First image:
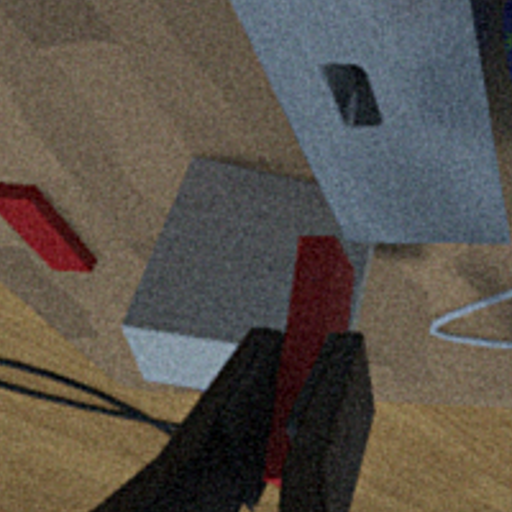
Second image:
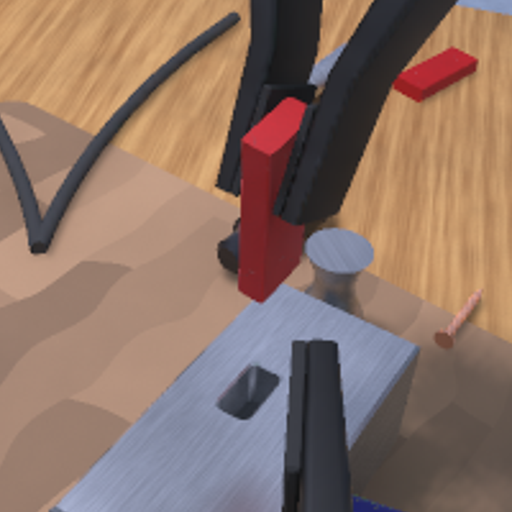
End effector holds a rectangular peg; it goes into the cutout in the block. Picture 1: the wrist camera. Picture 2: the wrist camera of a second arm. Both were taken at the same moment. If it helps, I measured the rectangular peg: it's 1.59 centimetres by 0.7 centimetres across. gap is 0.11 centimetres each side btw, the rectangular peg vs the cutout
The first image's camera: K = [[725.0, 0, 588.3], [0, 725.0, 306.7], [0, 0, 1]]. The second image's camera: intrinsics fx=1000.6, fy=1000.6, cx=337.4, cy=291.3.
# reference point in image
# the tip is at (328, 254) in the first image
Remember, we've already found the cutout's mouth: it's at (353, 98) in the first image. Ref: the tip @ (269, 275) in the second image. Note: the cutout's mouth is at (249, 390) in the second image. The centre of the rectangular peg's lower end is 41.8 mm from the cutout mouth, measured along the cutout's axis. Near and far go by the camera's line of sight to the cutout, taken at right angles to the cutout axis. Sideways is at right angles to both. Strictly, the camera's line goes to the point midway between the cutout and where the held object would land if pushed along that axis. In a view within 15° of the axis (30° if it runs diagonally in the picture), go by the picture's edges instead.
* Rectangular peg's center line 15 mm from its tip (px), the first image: (319, 325)
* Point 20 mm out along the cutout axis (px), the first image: (334, 165)
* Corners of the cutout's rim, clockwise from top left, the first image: (319, 65), (362, 66), (383, 128), (344, 128)
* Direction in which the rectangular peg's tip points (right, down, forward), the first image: [-0.02, -0.92, 0.39]
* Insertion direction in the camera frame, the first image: [0.03, -0.85, 0.53]
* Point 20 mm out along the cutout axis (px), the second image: (255, 334)
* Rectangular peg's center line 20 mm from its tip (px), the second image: (274, 214)
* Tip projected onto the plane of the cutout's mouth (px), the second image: (256, 399)
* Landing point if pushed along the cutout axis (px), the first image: (368, 104)
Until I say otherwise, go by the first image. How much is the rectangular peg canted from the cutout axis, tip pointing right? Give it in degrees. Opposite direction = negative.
-7
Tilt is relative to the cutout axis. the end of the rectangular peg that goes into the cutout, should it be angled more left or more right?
right
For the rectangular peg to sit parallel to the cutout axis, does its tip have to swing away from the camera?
Yes
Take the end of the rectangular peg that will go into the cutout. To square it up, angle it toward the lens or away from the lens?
Away from the lens
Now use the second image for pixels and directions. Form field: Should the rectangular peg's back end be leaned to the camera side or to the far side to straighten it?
The back end should be leaned 9° to the far side.
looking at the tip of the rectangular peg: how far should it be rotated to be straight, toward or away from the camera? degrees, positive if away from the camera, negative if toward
-9°
